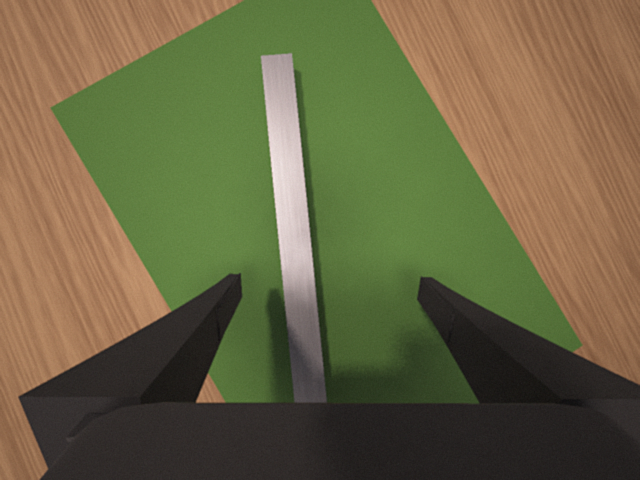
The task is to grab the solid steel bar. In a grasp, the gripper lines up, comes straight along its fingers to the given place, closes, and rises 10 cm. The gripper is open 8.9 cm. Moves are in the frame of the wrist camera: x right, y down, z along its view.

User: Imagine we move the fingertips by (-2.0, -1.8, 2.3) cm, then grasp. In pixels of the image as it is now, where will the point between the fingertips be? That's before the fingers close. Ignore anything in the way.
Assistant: (294, 248)

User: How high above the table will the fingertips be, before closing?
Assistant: 1.1 cm

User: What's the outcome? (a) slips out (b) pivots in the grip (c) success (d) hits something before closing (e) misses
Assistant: c
